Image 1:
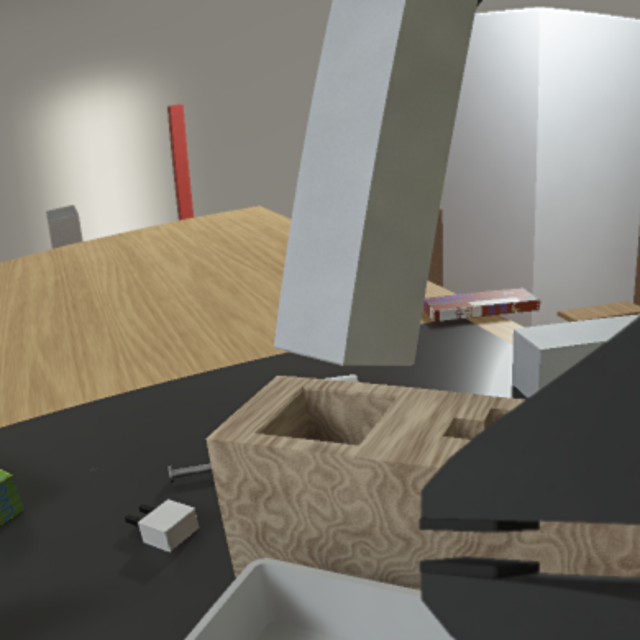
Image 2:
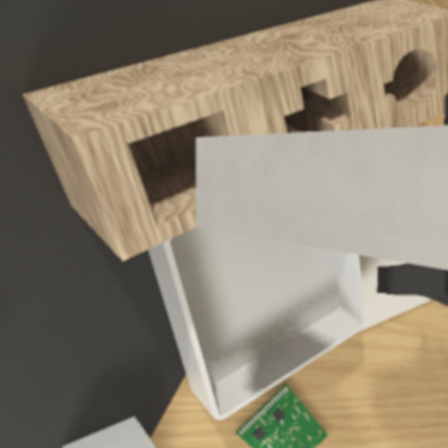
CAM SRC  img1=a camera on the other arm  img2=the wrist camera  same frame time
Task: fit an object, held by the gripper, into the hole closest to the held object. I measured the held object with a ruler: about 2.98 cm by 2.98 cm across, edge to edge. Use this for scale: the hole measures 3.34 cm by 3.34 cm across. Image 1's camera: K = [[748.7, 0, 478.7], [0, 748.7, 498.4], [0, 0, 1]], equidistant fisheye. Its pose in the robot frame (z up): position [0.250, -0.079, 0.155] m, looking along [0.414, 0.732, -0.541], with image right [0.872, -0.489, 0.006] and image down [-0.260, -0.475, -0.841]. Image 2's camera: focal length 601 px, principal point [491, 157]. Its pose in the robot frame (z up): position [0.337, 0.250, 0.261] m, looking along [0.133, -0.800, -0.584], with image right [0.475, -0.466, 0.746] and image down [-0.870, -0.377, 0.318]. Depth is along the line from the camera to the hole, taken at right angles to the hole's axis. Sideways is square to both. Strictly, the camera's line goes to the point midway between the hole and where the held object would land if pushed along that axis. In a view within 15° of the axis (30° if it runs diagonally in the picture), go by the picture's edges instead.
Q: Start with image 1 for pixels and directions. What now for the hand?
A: Swing the object's rear end 12° left and 14° toward the camera, pivoting on its tip. Turn it 23° counterclockwise, as seen from its rear end. Move the object 6.1 mm left and 4.0 mm away from the camera. Then slide it straight in.
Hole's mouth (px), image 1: [328, 413]
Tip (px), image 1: [343, 356]
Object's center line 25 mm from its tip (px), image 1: [356, 273]
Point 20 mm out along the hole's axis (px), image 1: [323, 354]
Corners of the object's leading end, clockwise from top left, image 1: [276, 348], [344, 349], [411, 365], [342, 365]
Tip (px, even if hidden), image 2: [238, 180]
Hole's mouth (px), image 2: [191, 167]
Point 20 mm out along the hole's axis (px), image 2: [218, 186]
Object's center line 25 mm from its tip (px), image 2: [276, 182]
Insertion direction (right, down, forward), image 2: [-0.75, -0.32, 0.58]
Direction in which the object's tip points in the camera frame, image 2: [-0.76, 0.00, 0.65]
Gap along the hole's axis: 20.1 mm
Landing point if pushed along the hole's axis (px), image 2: [211, 162]
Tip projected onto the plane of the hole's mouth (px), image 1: [348, 417]

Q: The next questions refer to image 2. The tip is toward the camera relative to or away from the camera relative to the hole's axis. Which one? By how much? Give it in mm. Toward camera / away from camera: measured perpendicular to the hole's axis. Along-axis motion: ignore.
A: 4.7 mm away

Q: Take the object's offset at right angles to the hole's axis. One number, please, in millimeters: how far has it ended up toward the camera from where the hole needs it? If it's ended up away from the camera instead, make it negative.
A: -4.7 mm
